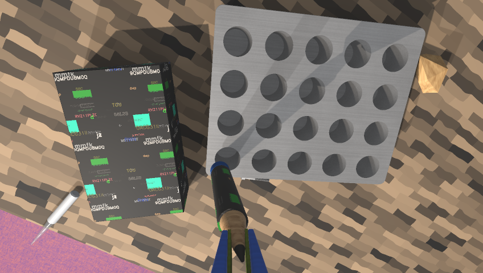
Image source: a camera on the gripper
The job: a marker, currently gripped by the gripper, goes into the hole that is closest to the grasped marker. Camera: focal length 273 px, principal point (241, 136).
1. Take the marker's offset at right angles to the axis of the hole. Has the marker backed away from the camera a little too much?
Yes
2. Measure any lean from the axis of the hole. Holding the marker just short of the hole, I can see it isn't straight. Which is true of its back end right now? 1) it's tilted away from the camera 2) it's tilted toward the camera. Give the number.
2
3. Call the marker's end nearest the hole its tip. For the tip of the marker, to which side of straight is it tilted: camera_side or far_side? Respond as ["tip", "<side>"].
["tip", "far_side"]
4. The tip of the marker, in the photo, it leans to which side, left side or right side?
left
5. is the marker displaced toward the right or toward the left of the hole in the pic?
toward the left
